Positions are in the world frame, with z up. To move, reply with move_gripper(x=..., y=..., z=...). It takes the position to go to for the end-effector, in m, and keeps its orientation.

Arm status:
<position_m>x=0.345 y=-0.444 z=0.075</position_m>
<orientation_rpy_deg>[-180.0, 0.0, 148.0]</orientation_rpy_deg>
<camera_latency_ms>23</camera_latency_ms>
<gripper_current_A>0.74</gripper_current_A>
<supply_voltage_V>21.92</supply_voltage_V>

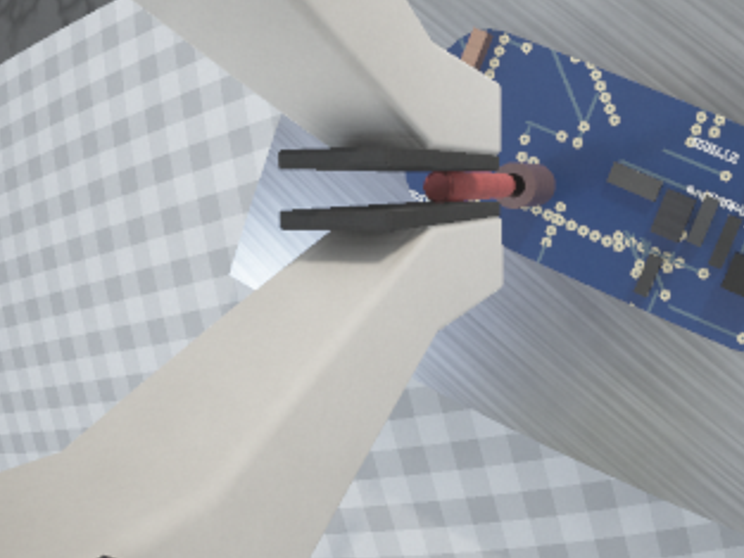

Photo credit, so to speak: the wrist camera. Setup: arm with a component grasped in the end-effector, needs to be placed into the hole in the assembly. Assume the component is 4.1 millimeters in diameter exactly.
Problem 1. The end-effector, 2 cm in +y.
move_gripper(x=0.345, y=-0.424, z=0.075)
